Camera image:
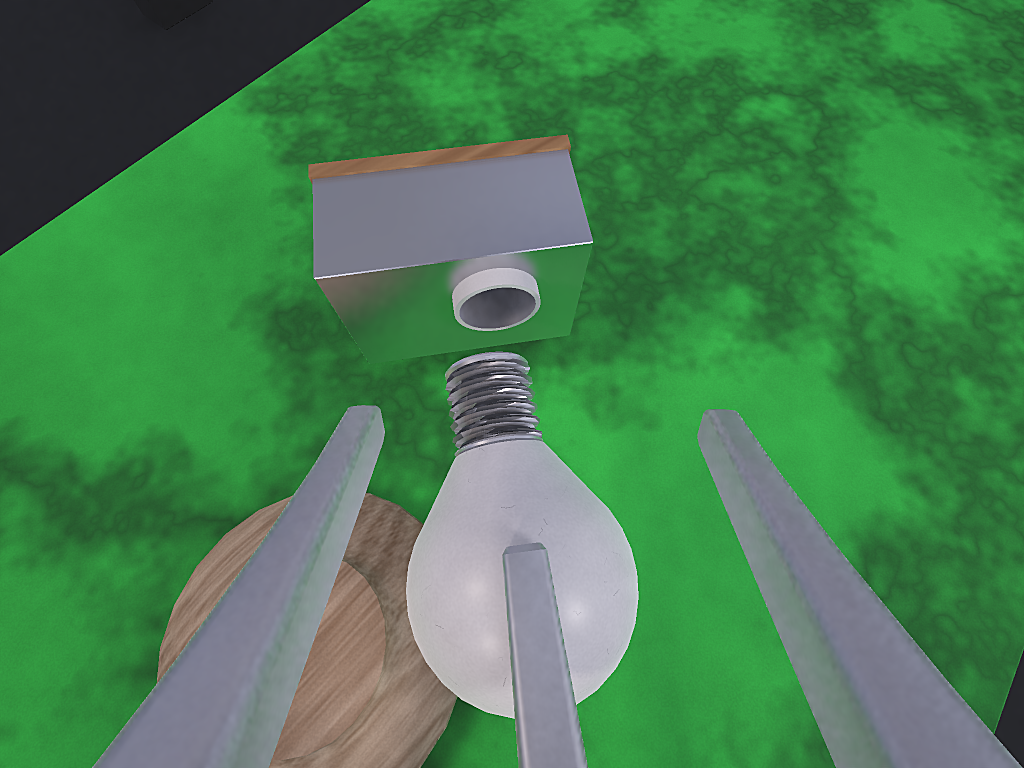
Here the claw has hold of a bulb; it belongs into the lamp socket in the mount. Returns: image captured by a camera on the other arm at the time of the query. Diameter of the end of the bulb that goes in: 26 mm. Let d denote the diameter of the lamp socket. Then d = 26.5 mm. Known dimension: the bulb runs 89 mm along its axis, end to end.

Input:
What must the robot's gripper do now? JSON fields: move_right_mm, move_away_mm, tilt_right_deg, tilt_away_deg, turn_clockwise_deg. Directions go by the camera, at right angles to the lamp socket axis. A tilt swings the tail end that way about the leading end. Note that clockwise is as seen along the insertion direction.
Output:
{"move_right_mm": 6.7, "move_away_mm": 12.2, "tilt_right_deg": -1, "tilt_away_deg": -1, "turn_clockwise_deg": 0}
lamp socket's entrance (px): [497, 309]
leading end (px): [486, 368]
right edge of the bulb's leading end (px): [524, 362]
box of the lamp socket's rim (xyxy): [459, 287, 535, 328]
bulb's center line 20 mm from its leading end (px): [497, 432]
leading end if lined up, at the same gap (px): [510, 380]
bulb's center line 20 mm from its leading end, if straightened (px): [496, 432]
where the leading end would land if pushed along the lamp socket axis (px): [474, 293]
